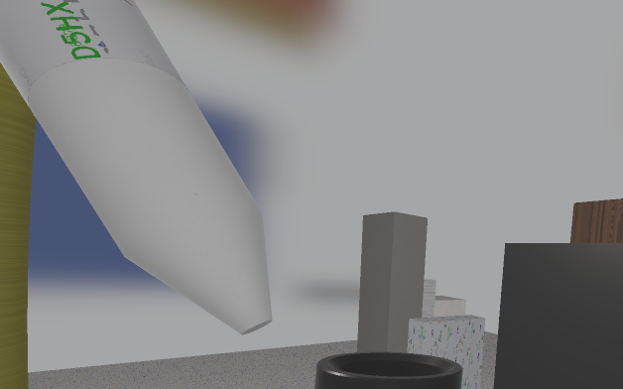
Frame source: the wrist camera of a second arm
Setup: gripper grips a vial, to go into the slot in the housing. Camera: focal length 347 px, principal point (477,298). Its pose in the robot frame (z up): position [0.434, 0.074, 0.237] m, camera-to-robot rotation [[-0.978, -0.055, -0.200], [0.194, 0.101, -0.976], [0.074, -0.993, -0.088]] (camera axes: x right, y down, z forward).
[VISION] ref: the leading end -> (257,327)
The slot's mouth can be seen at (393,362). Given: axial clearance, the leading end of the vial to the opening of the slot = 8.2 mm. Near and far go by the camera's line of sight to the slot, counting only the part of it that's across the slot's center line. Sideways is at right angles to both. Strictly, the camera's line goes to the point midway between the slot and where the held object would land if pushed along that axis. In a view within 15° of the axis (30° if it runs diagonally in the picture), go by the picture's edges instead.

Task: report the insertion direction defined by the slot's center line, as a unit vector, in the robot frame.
[0.02, 0.10, -1.00]
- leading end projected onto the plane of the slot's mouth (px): (254,360)

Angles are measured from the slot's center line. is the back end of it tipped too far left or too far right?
left

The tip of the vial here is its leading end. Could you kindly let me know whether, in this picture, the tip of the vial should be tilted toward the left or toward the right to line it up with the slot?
The tip should be tilted toward the left.

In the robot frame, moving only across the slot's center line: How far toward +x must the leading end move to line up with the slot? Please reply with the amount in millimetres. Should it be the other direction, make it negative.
-33
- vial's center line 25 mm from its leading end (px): (201,236)
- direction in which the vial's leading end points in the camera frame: [0.49, 0.87, 0.06]

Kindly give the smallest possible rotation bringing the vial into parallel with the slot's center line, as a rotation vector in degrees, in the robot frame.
[-3, -34, -3]

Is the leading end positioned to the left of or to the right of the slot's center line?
left

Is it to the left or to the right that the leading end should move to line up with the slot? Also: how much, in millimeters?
right, 33 mm
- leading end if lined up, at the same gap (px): (395,333)
